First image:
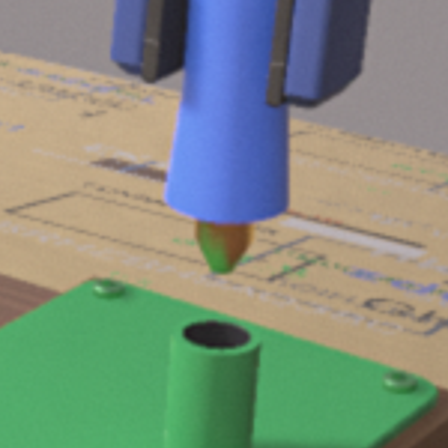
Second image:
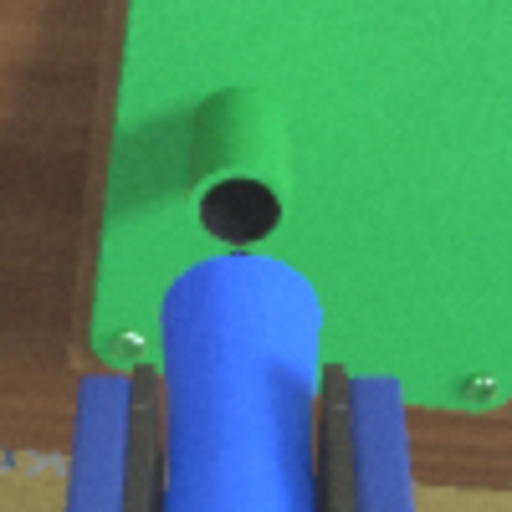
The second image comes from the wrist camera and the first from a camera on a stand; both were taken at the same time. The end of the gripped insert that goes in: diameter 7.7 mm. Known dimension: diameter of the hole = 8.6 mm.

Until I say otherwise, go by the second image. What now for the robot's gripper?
It's lined up and straight, so push it straight in.
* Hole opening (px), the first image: [216, 334]
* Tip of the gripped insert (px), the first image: [221, 269]
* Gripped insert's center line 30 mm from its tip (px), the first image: [239, 40]
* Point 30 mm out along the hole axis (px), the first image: [234, 112]
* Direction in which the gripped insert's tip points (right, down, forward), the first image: [-0.02, 0.89, 0.46]
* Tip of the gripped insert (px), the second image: [239, 261]
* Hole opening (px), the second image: [239, 211]
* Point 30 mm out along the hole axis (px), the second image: [239, 397]
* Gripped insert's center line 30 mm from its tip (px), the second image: [239, 468]
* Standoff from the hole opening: 0.009 m
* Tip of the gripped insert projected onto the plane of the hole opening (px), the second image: [239, 211]
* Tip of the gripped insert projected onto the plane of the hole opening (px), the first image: [216, 334]
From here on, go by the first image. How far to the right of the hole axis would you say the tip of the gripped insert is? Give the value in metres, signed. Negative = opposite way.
0.000
